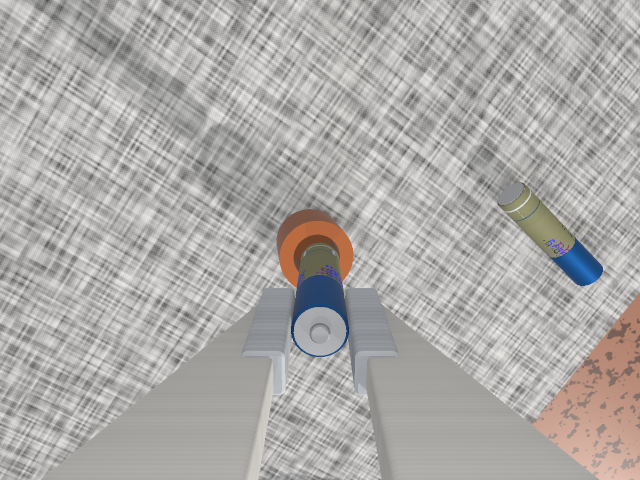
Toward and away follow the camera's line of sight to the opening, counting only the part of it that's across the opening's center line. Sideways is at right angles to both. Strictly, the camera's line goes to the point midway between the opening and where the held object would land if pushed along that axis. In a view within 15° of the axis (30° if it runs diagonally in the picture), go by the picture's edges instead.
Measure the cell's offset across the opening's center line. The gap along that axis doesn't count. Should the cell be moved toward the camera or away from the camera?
away from the camera
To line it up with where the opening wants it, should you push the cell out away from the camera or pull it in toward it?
Push out
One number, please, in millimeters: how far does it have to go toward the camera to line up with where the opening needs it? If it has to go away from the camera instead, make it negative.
-1.0 mm
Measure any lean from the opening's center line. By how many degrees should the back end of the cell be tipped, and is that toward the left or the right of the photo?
7°, toward the right.
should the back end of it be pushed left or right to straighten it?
right
